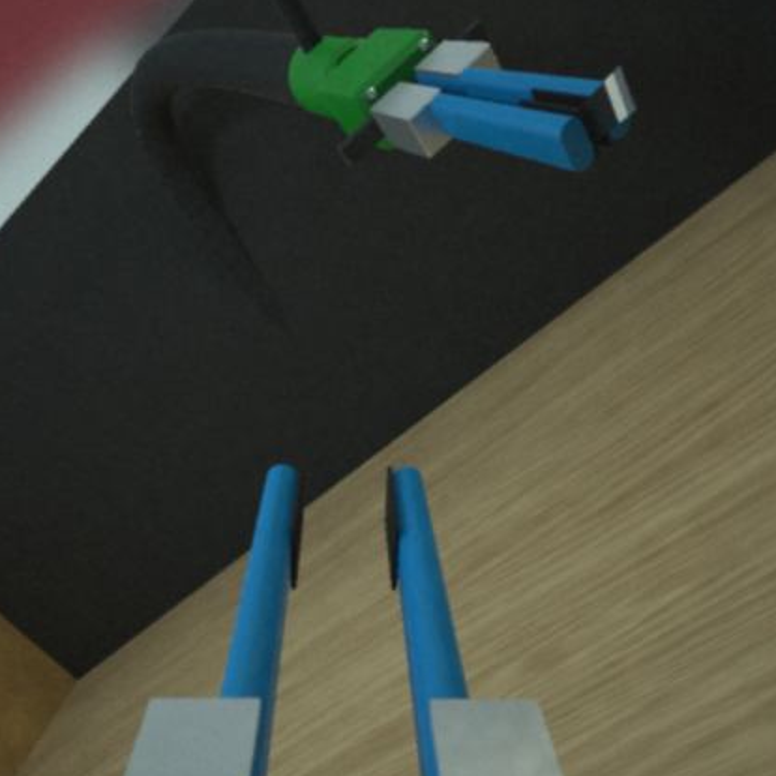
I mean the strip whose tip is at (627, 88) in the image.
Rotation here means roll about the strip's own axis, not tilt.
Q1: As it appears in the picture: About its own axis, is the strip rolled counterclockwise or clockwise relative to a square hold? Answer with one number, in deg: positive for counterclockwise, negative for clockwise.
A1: -21
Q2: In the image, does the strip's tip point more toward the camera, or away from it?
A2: toward
